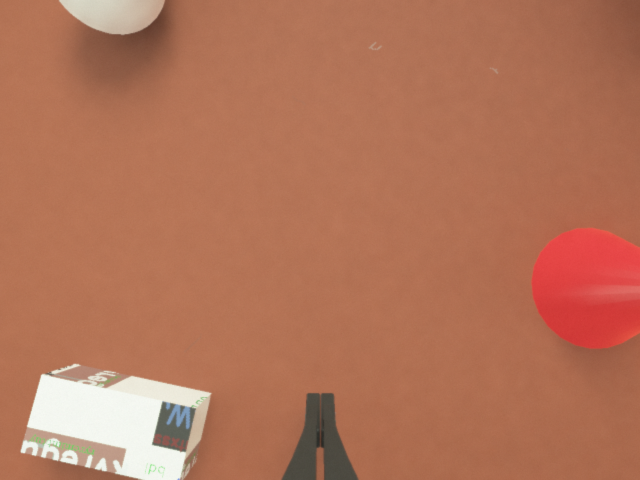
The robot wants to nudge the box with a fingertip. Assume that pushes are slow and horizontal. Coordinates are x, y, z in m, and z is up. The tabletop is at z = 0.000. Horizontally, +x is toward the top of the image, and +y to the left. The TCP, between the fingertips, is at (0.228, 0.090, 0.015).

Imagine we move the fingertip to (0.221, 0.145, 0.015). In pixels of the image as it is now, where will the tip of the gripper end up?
(181, 417)

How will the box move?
It slides along with almost no turn.

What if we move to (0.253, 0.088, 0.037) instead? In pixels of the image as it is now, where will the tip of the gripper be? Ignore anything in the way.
(326, 342)

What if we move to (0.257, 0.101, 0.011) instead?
(292, 324)

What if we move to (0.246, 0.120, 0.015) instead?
(245, 352)
